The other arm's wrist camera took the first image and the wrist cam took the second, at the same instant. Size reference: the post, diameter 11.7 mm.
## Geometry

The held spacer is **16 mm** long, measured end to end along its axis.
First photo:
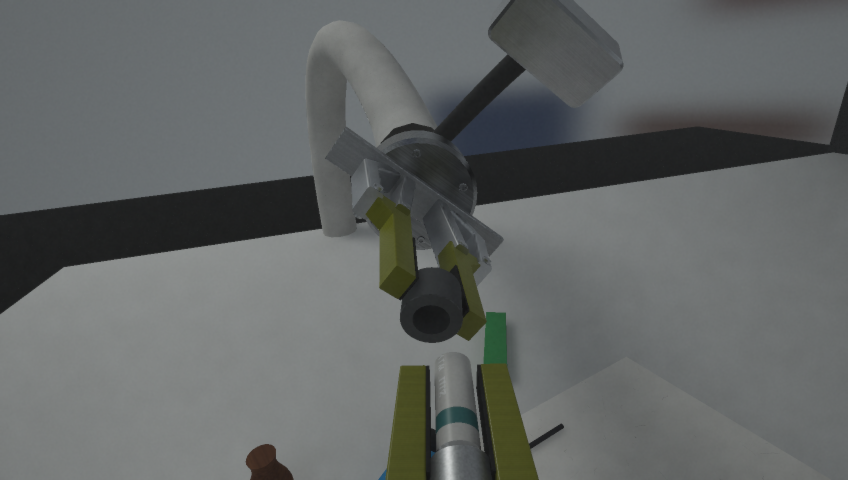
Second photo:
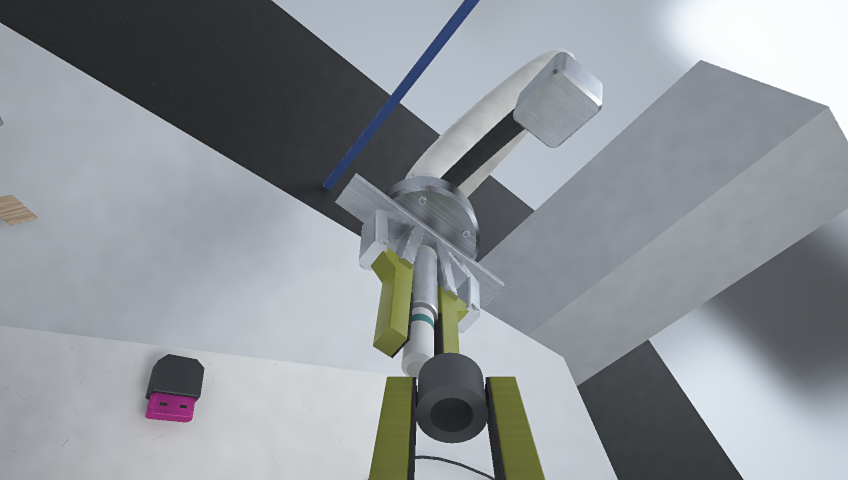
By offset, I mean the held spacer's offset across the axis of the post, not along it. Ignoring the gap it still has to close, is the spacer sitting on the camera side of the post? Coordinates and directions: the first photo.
Yes
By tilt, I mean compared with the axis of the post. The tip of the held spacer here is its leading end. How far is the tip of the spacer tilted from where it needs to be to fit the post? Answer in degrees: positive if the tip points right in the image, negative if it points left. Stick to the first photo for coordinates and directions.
-2.0°
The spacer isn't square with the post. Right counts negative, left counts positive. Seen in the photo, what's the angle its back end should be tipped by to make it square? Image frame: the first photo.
2.0°
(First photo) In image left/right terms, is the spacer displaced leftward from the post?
Yes
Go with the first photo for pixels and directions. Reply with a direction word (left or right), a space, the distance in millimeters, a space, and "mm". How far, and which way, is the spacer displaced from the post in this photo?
left 6.3 mm
